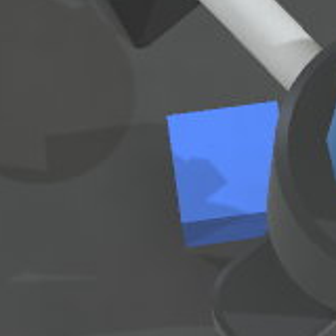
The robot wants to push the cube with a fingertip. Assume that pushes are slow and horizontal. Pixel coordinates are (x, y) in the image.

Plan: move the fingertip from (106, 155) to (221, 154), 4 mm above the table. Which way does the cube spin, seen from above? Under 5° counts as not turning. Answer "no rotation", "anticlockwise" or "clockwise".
clockwise
